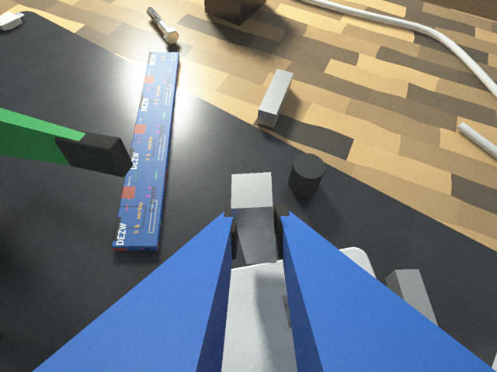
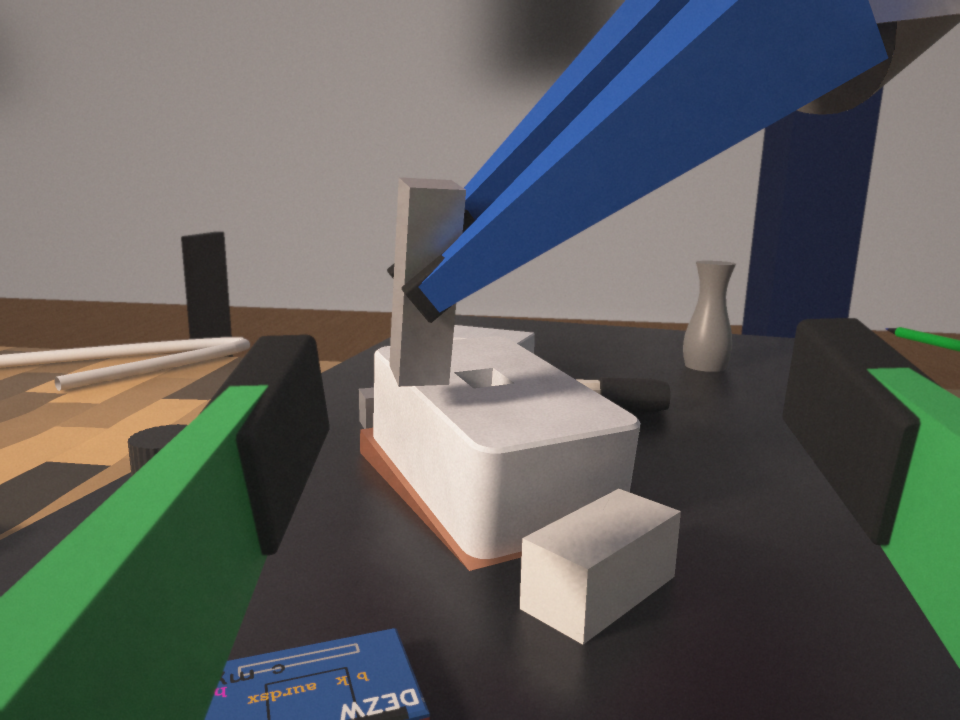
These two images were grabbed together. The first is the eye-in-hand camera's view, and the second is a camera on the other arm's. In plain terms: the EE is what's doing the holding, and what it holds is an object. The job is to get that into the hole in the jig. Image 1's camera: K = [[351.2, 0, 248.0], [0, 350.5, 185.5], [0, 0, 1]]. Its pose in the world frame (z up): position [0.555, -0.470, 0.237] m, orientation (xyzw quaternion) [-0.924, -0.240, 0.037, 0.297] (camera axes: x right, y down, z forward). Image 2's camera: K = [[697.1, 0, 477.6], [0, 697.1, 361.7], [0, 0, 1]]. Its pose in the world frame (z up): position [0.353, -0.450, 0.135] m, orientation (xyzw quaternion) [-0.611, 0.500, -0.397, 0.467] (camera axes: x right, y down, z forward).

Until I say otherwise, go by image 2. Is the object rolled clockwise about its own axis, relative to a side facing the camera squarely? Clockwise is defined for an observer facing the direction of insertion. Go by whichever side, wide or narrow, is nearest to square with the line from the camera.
no
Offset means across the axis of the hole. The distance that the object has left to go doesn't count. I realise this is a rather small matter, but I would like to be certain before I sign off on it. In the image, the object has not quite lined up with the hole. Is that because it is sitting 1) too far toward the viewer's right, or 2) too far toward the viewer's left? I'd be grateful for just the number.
2
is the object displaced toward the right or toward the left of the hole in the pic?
toward the left
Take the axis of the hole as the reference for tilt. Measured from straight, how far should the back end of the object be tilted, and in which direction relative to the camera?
3.5°, away from the camera
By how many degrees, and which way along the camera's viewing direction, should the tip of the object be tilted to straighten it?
3.5° toward the camera
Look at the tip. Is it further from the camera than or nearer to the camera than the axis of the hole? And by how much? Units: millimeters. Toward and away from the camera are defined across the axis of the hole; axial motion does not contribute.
24 mm nearer
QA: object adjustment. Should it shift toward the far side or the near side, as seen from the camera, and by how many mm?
Far side, 24 mm
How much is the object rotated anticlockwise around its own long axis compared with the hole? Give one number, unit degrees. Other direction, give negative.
-10.0
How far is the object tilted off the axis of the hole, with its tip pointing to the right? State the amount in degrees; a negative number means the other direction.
-1.7
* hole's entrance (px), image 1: (300, 308)
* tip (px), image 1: (261, 249)
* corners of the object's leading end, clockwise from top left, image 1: (246, 236), (275, 234), (276, 262), (246, 263)
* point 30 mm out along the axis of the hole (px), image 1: (308, 288)
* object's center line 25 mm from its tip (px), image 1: (257, 226)
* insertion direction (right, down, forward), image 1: [0.03, 0.55, 0.83]
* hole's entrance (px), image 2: (483, 377)
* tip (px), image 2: (418, 374)
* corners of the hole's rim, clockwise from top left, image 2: (453, 372), (493, 367), (514, 383), (473, 388)
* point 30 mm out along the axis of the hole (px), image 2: (490, 287)
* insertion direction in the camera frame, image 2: [-0.07, 0.94, 0.34]
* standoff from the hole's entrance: 9 mm
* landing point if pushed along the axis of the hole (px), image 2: (417, 403)
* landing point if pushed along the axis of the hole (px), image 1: (261, 256)
